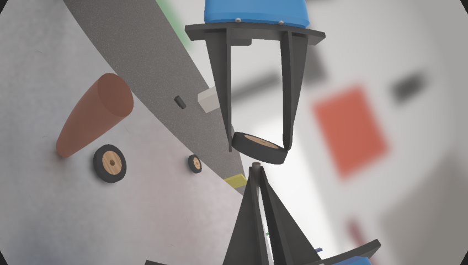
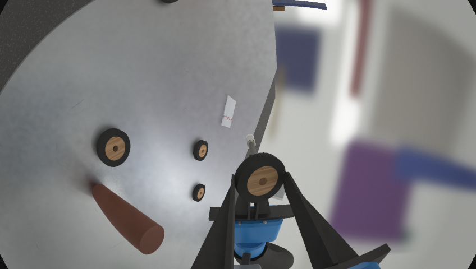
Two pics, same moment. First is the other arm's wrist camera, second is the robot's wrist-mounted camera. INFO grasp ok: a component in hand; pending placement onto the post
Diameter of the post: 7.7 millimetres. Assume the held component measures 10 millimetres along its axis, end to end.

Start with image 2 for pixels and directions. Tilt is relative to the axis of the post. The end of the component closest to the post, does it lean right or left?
It leans left.

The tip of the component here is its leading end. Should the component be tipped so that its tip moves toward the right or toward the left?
Its tip should move toward the right.

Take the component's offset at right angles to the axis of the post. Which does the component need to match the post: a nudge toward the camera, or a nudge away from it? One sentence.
It needs a nudge toward the camera.

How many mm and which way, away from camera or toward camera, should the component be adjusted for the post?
2.9 mm toward the camera.

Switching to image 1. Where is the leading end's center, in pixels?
(257, 153)

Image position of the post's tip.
(256, 163)

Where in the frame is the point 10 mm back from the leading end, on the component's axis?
(261, 141)

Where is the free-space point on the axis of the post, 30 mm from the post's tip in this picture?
(256, 129)

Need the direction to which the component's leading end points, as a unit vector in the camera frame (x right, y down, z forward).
[-0.32, 0.94, 0.13]

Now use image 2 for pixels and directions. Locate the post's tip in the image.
(256, 167)

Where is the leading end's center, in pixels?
(258, 175)

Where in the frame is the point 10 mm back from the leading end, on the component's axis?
(262, 181)

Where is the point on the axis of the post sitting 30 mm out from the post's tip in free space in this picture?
(260, 185)

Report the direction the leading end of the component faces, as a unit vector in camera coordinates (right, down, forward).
[-0.33, -0.28, 0.90]

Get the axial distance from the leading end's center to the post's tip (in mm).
10.1 mm

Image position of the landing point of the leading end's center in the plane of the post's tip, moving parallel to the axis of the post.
(256, 170)

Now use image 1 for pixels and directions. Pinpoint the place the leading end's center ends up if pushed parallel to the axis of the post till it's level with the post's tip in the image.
(257, 164)
